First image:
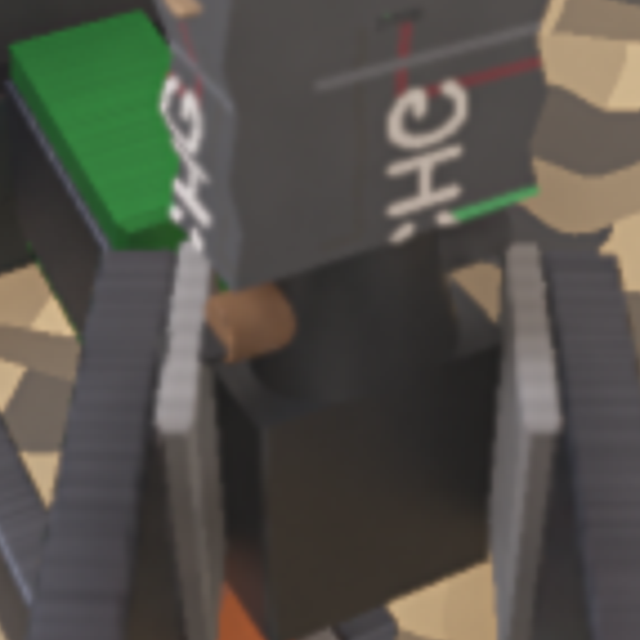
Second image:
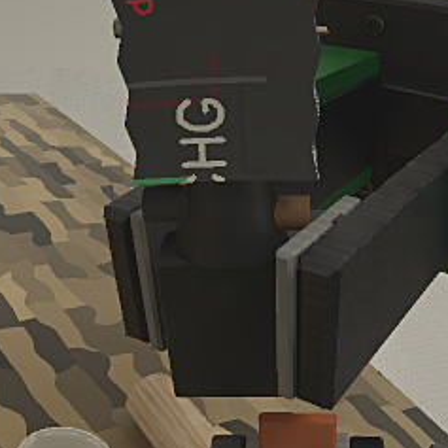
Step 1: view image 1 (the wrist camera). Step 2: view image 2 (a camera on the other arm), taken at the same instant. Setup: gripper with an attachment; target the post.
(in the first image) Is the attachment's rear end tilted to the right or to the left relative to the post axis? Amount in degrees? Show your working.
Leading end at [354, 566]
30 mm back along its center line: [355, 243]
If it were straight, that would be at [355, 243]
The difference has a component of 0.6 px to the right
At about 16.07 px/mm, that's 0.6 / 16.07 = 0.0 mm
Its rear end leans asin(0.0 / 30) = 0° that way
So: 0°

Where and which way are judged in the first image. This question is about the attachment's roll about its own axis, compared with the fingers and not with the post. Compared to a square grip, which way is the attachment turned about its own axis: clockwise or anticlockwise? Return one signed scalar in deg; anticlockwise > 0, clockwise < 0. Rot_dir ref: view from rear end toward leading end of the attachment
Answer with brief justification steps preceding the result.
Across its leading end, its midline runs from [243, 611] to [459, 523]
Square in the fingers, that would run from [230, 565] to [477, 567]
So it's rolled about 29° anticlockwise
So: +29

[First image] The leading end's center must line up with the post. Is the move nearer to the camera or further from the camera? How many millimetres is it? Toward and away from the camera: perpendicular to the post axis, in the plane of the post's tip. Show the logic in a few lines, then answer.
The first image: leading end at [354, 566], post at [224, 585]
The second image: leading end at [240, 377], post at [297, 417]
Let g be the gap along the axis, d the offset away from the first image's camera, and s the offset to the right in the first image
s ≈ 9.9 mm
In the first image it looks 0.5 mm out along the axis: 0.66 g + 0.75 d - 0.05 s = 0.5
In the second image it looks 5.8 mm out along the axis: 0.72 g - 0.63 d + 0.3 s = 5.8
Solving: g = 2.9 mm, d = -1.2 mm
So: Further, 1.2 mm

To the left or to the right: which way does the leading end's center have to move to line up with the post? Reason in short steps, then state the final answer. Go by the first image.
Leading end at [354, 566], post at [224, 585]
Gap along the axis ≈ 2.9 mm
Pushed straight on, it lands at [354, 592]
Its miss has a component of 129.5 px to the right
Scale that way ≈ 13.12 px/mm
Offset = 129.5 / 13.12 = 9.9 mm
So: Left

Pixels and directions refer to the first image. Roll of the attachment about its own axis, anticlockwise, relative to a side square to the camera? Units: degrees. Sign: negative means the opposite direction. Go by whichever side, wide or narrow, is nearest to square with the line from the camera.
+29

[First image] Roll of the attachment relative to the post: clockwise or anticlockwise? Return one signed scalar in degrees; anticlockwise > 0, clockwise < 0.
0

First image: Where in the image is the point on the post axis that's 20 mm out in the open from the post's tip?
[208, 390]

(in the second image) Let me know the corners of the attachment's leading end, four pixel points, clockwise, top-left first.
[182, 358], [304, 357], [304, 399], [174, 398]

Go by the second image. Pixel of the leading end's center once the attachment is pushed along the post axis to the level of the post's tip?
[241, 392]
